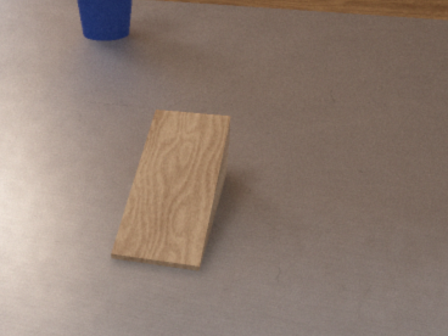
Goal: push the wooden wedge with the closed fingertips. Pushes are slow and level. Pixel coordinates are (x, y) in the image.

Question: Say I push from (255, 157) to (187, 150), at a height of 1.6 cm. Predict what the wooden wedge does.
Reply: It slides, and turns counterclockwise by about 30° (seen from above).
